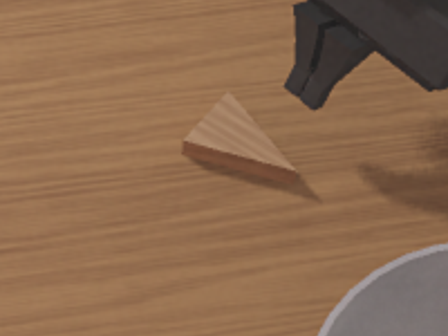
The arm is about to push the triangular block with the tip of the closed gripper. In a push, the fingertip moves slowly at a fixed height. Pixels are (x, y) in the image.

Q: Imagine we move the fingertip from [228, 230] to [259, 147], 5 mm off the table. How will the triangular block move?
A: It slides, and turns counterclockwise by about 50° (seen from above).
